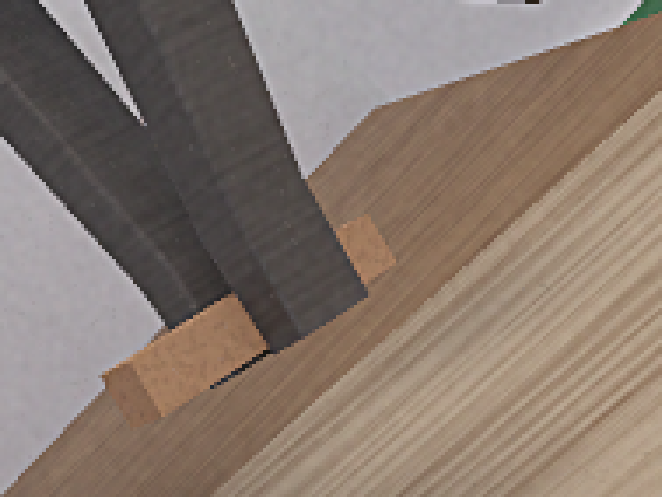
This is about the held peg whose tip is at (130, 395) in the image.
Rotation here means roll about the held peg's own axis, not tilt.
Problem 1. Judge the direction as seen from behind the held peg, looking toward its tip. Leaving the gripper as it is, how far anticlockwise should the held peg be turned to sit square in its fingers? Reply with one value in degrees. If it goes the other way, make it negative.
-4
